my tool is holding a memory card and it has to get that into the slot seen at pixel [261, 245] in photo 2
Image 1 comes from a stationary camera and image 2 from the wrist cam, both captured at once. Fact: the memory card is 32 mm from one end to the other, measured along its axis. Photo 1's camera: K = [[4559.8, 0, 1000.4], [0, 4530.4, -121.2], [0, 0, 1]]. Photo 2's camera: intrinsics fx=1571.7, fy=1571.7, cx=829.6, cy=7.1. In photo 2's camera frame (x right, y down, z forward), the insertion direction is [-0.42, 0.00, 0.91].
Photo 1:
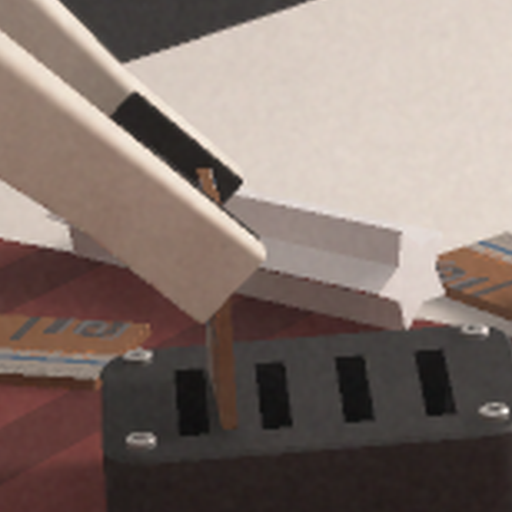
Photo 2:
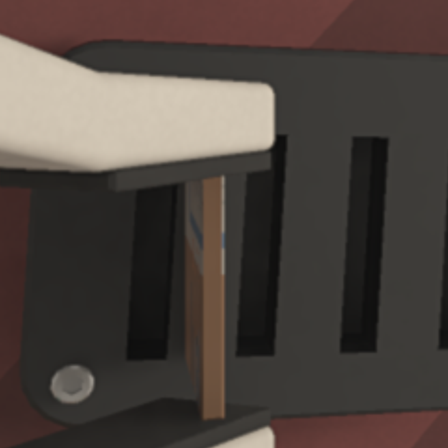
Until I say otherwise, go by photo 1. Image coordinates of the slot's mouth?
(273, 395)
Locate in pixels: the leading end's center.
(222, 399)
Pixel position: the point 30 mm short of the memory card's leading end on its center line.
(211, 207)
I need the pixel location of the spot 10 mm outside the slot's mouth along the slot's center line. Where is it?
(269, 331)
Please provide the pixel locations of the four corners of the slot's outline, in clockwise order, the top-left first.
(254, 363), (284, 361), (293, 427), (262, 430)
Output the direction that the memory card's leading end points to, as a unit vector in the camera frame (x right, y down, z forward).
[0.01, 0.96, 0.27]
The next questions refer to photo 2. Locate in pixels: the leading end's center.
(195, 251)
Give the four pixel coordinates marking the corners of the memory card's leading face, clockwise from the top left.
(185, 148), (204, 147), (204, 353), (185, 355)
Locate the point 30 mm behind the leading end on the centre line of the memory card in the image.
(211, 294)
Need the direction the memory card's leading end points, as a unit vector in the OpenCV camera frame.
[-0.42, 0.00, 0.91]
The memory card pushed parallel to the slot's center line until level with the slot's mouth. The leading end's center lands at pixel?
(194, 251)
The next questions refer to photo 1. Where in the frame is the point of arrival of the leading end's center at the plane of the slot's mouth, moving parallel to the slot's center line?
(223, 400)
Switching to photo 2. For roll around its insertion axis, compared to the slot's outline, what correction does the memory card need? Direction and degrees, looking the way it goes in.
Clockwise 3°
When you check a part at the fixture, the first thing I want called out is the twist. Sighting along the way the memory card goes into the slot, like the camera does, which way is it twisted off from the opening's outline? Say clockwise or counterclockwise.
counterclockwise
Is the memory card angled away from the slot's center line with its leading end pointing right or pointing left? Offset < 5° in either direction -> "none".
none
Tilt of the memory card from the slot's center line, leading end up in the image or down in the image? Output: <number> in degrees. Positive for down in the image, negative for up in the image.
0
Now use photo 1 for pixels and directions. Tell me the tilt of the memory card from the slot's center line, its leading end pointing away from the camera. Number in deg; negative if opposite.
0
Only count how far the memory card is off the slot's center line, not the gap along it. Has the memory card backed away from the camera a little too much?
No
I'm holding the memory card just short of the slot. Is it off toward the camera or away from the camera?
It's off toward the camera.
